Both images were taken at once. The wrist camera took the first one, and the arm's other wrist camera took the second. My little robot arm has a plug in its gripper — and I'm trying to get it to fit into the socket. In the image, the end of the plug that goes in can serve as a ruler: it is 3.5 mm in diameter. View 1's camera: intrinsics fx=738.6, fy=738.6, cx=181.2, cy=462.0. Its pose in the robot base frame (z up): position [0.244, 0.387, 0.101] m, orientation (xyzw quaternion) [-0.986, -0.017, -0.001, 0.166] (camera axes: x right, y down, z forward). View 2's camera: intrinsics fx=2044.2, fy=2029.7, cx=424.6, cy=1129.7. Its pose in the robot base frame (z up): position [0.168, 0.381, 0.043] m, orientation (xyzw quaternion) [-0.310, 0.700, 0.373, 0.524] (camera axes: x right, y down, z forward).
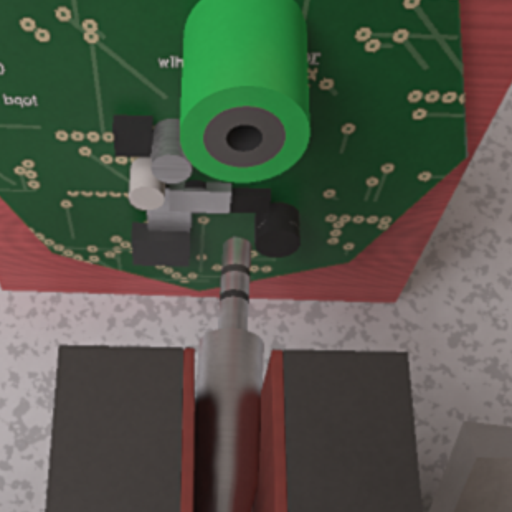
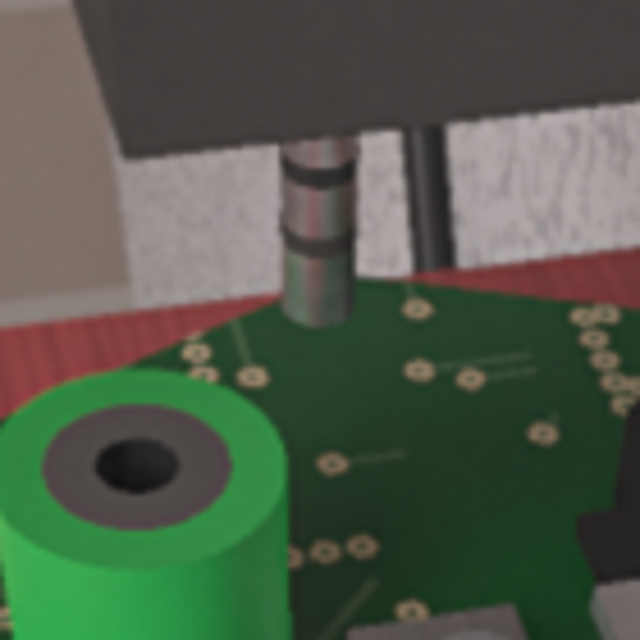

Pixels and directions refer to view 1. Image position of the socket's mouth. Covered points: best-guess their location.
[244, 138]

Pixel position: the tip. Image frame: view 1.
[237, 243]

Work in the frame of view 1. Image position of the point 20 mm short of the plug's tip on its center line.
[228, 391]

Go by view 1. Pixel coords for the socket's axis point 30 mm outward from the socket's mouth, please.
[242, 376]

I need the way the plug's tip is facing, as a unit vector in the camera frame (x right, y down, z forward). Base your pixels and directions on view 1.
[0.07, -0.94, 0.33]

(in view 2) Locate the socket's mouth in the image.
[137, 466]

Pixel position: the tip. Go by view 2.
[318, 311]

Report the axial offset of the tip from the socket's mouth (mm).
8

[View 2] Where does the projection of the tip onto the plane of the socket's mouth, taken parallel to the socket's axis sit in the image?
[318, 440]

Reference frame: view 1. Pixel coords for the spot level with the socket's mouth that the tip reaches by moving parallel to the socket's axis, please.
[238, 192]

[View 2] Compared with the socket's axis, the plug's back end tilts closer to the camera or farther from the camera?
closer

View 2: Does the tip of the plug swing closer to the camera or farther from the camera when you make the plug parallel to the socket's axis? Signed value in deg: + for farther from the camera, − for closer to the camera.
-2

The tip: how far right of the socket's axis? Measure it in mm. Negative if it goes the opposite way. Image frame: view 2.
9

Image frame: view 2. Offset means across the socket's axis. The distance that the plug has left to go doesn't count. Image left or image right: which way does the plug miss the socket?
Image right

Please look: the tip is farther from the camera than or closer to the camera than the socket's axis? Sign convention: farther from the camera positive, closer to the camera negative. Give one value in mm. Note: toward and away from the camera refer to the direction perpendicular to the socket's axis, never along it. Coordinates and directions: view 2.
2

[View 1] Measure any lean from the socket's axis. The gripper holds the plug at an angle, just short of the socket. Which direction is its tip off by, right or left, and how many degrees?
Right, 2 degrees

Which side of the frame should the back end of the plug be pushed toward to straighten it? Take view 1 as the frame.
Right
